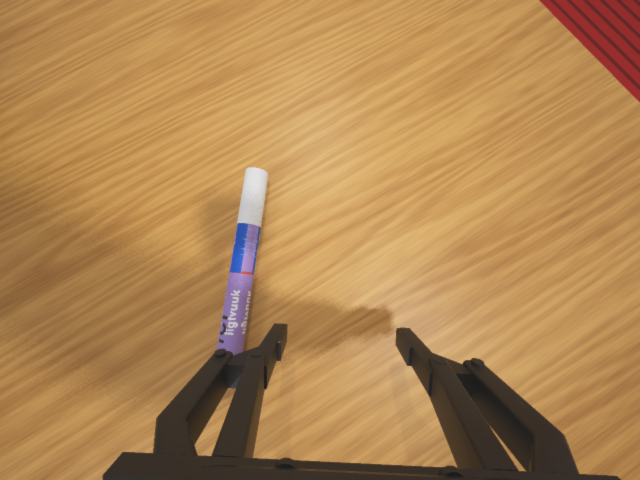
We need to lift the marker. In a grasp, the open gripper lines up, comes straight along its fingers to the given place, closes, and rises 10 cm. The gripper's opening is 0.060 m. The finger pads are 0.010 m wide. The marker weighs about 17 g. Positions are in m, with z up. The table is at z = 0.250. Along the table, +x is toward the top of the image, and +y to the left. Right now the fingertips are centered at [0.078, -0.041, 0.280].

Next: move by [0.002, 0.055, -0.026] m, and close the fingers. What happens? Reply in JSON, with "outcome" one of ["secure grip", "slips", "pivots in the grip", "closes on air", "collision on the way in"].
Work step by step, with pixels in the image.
Open fingertips: [212, 320] and [301, 323]
Their height above the table: 0.004 m
Way in: clear.
The fingers overlap it by 0.014 m from their tips.
Width at the pads: 0.016 m
Once gripped, the pads press on it about 5° from head-on.
Weight: about 17 g
Center of mass: [242, 268]
The pads can hold that.
Answer: {"outcome": "secure grip"}

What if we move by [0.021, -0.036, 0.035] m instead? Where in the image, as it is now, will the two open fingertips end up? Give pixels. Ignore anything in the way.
[361, 299] and [505, 304]

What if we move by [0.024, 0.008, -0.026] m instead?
[282, 287] and [370, 290]

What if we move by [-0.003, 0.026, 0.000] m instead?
[240, 337] and [348, 341]

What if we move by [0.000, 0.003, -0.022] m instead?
[287, 324] and [380, 327]
